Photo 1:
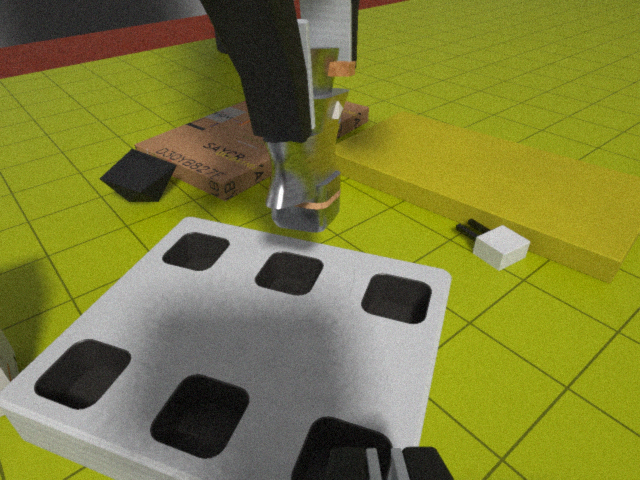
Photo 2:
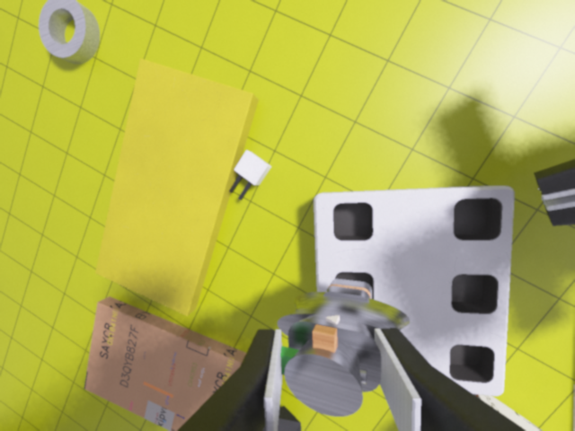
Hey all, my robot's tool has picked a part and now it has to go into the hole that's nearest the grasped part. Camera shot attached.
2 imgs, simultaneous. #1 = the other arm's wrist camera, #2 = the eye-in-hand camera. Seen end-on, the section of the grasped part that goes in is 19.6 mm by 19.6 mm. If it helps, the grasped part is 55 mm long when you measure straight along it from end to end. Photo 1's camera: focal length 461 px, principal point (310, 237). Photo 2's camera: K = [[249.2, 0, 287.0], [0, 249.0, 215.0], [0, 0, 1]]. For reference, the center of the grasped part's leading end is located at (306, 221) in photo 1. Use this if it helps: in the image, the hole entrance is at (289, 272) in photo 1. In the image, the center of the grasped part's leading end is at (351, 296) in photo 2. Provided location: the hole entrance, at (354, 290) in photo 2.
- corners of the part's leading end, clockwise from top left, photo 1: (273, 226), (293, 210), (337, 216), (320, 233)
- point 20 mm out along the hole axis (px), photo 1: (287, 228)
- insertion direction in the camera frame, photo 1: [0.02, 0.81, 0.59]
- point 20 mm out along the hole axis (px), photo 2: (356, 306)
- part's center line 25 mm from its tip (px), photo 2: (341, 325)
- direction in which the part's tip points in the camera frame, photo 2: [0.39, -0.18, 0.90]
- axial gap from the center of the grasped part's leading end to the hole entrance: 22.6 mm
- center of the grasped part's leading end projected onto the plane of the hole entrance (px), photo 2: (349, 279)
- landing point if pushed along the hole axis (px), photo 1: (307, 271)
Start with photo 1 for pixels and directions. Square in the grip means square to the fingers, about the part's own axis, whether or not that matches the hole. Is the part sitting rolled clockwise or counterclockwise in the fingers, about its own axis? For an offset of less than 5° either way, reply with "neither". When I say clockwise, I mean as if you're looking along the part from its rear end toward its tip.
neither
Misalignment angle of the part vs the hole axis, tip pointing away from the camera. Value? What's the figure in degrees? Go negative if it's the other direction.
-12
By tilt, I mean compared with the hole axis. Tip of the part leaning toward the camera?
Yes
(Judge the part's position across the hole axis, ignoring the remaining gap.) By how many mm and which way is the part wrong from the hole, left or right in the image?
6.8 mm right
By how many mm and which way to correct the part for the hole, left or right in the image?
6.8 mm left
